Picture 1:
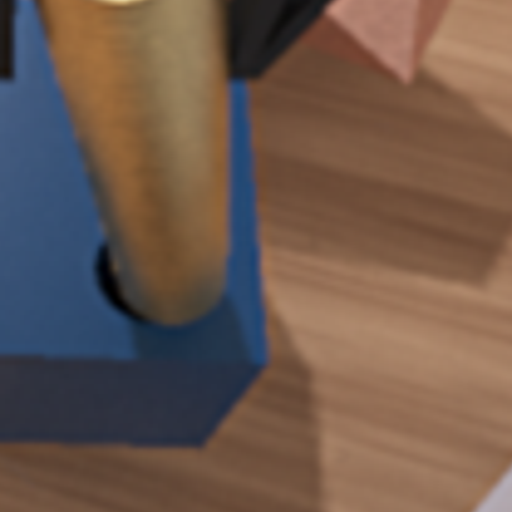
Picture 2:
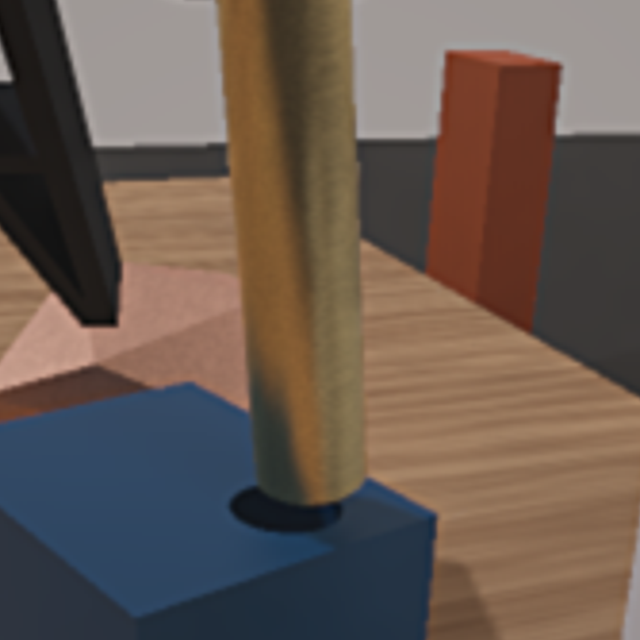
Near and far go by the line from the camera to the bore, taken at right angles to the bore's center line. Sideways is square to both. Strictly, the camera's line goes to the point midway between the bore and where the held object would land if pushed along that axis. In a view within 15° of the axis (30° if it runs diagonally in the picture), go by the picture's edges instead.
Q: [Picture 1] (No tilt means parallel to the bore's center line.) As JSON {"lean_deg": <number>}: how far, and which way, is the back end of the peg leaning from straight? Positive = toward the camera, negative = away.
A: {"lean_deg": 7}
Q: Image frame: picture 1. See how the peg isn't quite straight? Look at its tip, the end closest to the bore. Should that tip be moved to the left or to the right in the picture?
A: Left
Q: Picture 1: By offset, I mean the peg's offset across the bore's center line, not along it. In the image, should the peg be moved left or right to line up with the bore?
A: Left
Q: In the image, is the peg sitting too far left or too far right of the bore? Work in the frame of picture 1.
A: Right
